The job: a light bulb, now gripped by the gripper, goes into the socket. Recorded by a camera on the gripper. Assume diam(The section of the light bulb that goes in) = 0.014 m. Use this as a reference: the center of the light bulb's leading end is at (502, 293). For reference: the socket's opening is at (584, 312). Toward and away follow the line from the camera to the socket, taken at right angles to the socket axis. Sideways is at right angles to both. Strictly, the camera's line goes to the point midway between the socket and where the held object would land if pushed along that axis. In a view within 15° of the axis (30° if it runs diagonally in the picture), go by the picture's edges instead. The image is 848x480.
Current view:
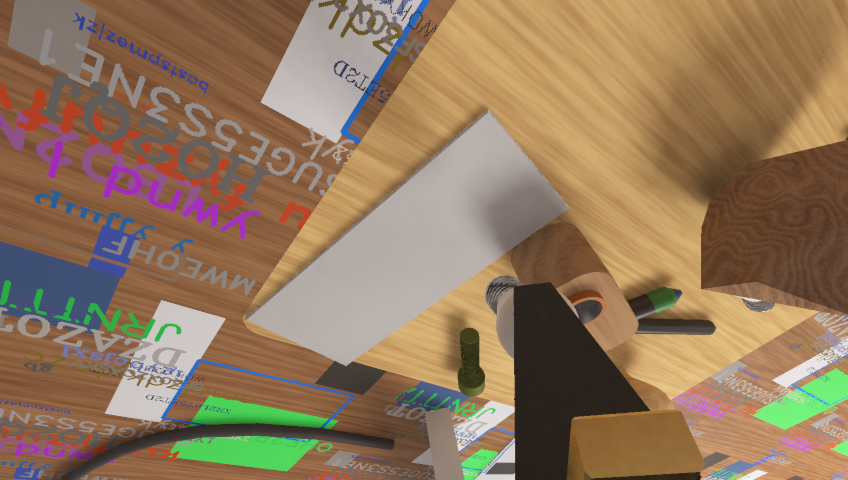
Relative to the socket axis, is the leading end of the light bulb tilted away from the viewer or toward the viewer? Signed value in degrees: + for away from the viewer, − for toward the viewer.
24
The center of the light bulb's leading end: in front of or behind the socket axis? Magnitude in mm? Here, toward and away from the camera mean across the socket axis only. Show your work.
Leading end at (502, 293), socket at (584, 312)
Gap along the axis ≈ 3.0 mm
Pushed straight in, it lands at (500, 286)
Its miss has a component of 57.5 px toward the viewer
Scale that way ≈ 1.61 px/mm
Offset = 57.5 / 1.61 = 35.7 mm
So: in front, 35.7 mm
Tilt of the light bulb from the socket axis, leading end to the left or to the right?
left
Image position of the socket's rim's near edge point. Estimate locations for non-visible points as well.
(579, 302)
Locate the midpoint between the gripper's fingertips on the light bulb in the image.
(533, 319)
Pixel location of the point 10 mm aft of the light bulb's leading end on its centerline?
(512, 302)
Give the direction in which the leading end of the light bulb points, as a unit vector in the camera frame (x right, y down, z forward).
[-0.16, -0.21, 0.96]
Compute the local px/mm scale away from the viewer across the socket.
1.4
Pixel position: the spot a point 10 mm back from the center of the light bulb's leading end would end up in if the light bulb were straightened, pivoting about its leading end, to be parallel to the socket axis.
(511, 314)
